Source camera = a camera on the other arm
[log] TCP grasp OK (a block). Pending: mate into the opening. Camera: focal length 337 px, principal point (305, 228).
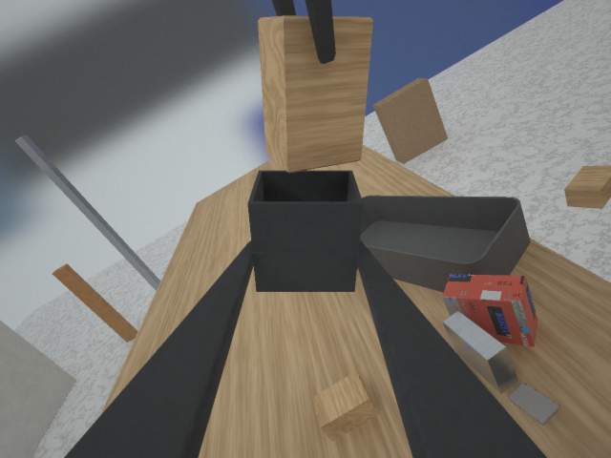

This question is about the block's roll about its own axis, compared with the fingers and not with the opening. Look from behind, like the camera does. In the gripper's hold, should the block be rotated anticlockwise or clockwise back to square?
It should be rotated clockwise by 3.4 degrees.
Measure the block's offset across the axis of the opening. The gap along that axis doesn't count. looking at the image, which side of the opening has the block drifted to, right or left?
right
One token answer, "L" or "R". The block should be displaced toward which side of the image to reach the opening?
L
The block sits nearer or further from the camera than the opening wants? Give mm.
Further, 4.0 mm.
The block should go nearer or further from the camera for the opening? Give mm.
Nearer, 4.0 mm.
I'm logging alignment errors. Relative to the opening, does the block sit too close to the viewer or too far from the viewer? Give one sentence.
It sits too far from the viewer.
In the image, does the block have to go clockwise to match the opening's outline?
Yes.
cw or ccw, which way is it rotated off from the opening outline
ccw
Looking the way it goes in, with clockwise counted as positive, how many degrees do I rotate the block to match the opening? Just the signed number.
+25.5
